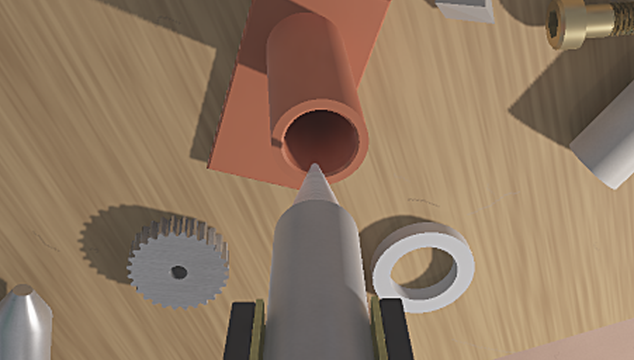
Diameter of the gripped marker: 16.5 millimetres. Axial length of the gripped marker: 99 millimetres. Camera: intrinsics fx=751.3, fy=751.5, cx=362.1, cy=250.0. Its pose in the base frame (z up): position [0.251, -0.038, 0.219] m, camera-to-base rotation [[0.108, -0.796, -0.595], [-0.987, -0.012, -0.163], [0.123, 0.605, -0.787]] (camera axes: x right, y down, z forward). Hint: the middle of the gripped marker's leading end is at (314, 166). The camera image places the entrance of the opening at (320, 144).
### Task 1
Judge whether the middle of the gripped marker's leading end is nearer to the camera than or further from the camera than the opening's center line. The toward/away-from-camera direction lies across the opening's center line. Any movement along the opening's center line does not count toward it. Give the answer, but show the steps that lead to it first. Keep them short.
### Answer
Leading end at (314, 166), opening at (320, 144)
Gap along the axis ≈ 4.0 mm
Pushed straight in, it lands at (313, 158)
Its miss has a component of 12.9 px further from the camera
Scale that way ≈ 3.62 px/mm
Offset = 12.9 / 3.62 = 3.6 mm
Answer: further
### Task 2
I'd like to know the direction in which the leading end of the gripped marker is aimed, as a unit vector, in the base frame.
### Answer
[-0.16, -0.08, -0.98]
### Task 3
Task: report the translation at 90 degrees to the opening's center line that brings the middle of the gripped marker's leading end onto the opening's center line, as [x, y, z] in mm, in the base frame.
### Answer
[3.9, -1.3, 0.0]
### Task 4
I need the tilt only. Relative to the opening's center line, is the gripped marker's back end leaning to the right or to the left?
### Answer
left
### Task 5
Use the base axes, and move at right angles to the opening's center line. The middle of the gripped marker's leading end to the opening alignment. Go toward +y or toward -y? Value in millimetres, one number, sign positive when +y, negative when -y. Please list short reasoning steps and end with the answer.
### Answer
Move to the right ≈ 2.1 mm, along [0.20, -0.98, 0.00]
Move further from the camera ≈ -3.6 mm, along [-0.98, -0.20, 0.00]
y: 2.1 × -0.98 + -3.6 × -0.2 = -1.3 mm
Answer: -1.3
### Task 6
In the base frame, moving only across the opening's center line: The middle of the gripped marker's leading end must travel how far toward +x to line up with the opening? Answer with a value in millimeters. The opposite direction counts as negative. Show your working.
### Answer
Move to the right ≈ 2.1 mm, along [0.20, -0.98, 0.00]
Move further from the camera ≈ -3.6 mm, along [-0.98, -0.20, 0.00]
x: 2.1 × 0.2 + -3.6 × -0.98 = 3.9 mm
Answer: 3.9
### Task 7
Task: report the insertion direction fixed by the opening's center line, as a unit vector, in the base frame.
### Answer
[0.00, 0.00, -1.00]
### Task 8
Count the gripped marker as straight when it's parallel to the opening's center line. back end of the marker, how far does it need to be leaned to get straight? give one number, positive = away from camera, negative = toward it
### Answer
+10°
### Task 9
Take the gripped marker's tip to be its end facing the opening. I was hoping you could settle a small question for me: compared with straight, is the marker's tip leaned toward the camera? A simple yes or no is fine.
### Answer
No
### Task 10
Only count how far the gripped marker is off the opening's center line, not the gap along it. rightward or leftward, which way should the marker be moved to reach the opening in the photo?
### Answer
rightward
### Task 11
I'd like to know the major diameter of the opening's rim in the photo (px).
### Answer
73 px
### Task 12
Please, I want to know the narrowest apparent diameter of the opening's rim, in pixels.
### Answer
64 px
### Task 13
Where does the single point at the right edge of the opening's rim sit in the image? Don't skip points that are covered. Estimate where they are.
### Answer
(356, 138)
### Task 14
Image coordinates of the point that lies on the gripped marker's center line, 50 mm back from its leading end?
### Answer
(316, 270)
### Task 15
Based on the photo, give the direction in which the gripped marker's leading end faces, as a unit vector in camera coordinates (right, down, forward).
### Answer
[-0.06, -0.47, 0.88]
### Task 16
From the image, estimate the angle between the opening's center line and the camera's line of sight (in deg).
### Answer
30 degrees
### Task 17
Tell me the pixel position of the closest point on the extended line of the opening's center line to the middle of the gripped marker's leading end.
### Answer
(321, 152)
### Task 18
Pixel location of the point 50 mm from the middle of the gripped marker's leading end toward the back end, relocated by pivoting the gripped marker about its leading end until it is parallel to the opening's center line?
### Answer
(334, 305)
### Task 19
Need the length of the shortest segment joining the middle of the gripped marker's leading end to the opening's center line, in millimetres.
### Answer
4.2 mm
